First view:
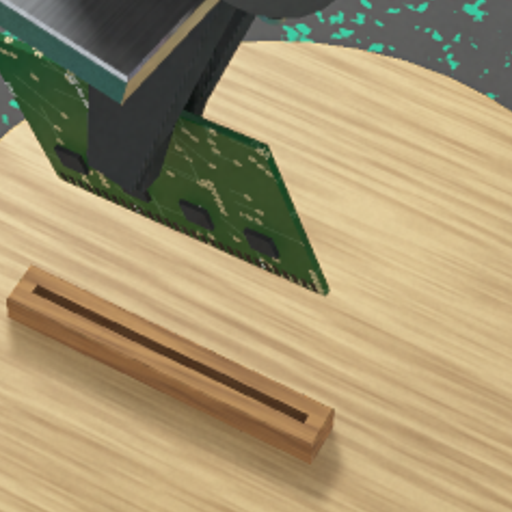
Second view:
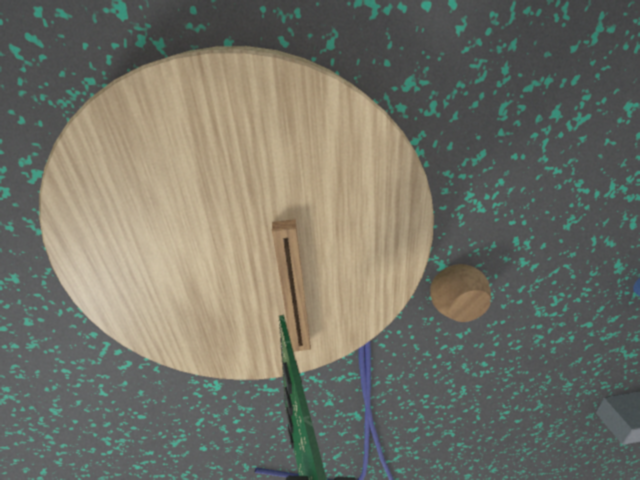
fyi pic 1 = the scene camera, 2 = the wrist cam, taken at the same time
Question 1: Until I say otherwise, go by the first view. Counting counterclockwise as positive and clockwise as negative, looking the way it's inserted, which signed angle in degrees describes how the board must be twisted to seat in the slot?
4°
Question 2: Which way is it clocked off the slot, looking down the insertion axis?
Clockwise
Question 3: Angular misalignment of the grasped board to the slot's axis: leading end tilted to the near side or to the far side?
Far side
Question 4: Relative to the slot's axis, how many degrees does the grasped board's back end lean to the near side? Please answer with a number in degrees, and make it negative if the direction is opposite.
3
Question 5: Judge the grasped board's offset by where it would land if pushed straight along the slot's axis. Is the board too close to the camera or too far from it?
Too far
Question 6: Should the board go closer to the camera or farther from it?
Closer
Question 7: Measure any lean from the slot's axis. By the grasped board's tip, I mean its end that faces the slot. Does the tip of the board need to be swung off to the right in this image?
No.
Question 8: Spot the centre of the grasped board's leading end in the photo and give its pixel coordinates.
[191, 233]
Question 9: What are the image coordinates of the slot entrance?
[168, 352]
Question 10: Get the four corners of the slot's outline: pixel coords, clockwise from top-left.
[39, 285], [306, 413], [301, 422], [34, 293]
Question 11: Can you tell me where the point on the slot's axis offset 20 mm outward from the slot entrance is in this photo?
[167, 297]
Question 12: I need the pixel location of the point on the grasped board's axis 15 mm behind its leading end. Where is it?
[170, 191]
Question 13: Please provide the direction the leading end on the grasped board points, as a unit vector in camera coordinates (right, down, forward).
[0.21, 0.59, 0.78]
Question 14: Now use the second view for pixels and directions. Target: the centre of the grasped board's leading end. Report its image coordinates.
[284, 369]
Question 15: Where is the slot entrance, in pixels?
[294, 298]
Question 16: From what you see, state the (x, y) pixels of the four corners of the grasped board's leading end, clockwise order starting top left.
[278, 317], [284, 315], [288, 405], [284, 406]
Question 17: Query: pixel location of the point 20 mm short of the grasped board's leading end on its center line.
[299, 432]
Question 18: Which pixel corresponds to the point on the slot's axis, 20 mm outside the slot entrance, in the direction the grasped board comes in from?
[296, 333]
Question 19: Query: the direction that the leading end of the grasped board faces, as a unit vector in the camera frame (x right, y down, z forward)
[-0.28, -0.65, 0.71]
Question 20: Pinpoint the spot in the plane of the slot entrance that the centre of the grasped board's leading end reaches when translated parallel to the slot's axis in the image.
[282, 294]
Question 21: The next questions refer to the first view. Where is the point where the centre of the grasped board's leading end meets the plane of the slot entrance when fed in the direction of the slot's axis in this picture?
[191, 339]
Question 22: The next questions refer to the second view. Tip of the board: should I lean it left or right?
Right.
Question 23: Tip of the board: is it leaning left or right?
Left.
